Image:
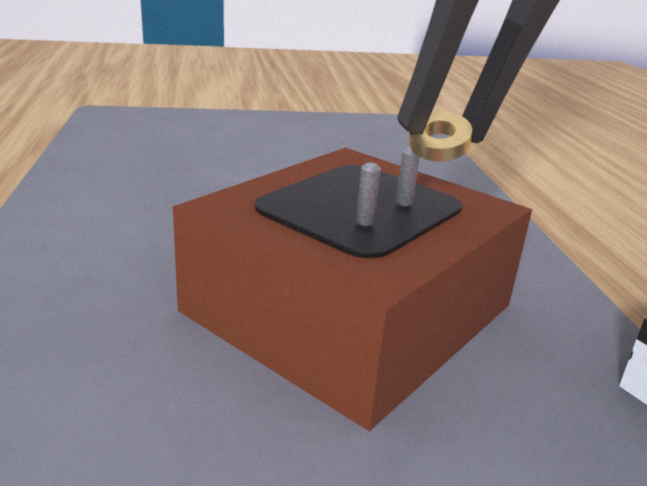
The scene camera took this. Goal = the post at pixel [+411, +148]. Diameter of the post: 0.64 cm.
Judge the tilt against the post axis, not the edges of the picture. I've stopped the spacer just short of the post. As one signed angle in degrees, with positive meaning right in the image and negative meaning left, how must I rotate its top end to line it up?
6°
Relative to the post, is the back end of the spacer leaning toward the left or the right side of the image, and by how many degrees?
Toward the left side, 6 degrees
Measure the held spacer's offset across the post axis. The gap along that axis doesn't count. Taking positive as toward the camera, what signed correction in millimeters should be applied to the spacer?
-6.5 mm
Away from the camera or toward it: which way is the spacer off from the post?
toward
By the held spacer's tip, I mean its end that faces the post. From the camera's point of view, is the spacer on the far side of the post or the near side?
The near side
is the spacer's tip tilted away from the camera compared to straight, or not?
yes
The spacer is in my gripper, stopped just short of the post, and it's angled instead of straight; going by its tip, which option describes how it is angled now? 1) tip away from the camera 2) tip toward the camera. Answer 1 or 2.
1
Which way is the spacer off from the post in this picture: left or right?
right
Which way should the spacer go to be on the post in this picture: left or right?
left
